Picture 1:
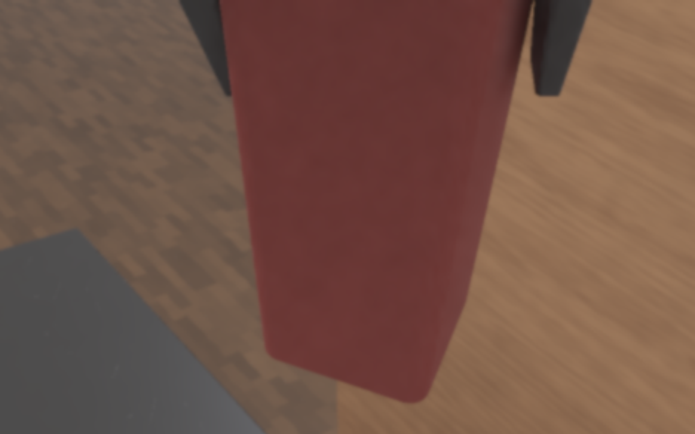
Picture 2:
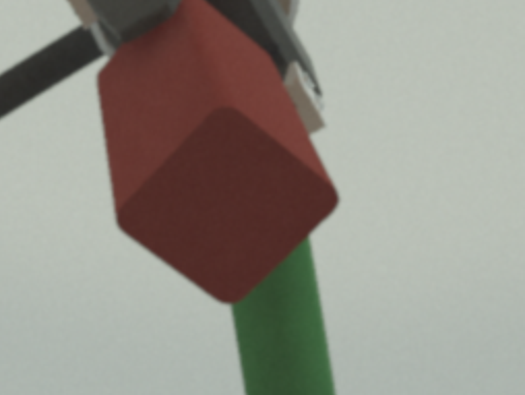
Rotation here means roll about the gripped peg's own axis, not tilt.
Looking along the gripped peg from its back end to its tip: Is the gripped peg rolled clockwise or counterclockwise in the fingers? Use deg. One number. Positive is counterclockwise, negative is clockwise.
-18
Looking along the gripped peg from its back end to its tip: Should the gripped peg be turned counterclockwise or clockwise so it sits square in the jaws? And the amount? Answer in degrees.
counterclockwise, 18°
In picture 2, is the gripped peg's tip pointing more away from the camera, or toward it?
toward
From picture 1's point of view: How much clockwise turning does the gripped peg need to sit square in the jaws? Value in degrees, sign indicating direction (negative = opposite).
-18
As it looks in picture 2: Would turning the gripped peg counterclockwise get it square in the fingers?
no
